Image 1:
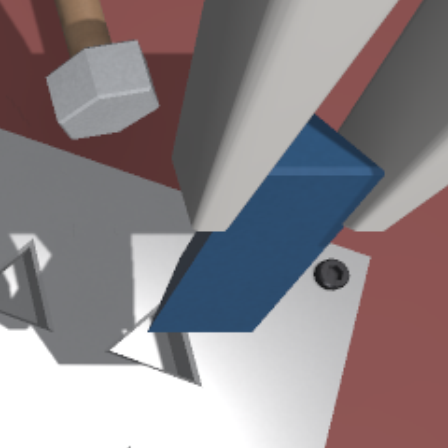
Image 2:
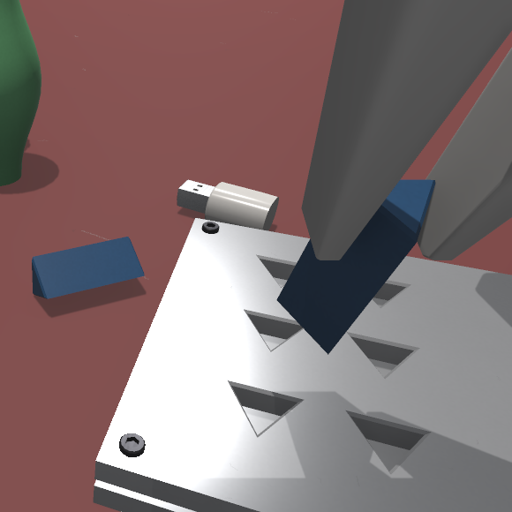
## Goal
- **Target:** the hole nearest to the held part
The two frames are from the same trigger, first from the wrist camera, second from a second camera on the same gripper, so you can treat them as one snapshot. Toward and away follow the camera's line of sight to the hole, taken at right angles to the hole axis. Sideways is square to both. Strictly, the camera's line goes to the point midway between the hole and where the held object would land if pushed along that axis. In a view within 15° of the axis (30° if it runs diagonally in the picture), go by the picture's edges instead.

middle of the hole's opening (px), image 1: [160, 341]
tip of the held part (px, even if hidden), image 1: [191, 308]
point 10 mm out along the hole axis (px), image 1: [187, 327]
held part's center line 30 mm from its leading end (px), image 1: [304, 148]
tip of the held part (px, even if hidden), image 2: [316, 319]
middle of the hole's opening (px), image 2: [262, 404]
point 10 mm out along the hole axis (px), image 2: [273, 370]
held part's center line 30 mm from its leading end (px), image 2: [396, 202]
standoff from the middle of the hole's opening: 23 mm
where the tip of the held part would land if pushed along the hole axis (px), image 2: [285, 403]
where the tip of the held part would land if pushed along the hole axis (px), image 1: [129, 344]
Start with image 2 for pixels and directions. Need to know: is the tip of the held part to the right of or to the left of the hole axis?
right
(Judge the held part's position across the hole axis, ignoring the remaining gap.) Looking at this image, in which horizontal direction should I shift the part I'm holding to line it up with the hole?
To the left.
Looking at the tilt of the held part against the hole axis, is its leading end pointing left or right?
left
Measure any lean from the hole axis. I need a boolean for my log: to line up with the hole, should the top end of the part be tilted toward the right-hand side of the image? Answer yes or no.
no
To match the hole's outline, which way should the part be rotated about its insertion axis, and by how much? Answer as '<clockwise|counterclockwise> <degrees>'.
clockwise 21.0
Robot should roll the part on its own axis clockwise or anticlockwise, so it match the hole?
clockwise
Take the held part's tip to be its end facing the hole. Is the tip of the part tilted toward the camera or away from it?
away
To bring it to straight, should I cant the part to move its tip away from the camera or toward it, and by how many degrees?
Tip toward the camera, 15.6°
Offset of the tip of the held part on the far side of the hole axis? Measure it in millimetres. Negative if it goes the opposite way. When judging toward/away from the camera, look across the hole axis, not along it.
3
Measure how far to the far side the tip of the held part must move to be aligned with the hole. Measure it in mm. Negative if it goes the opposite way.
-3
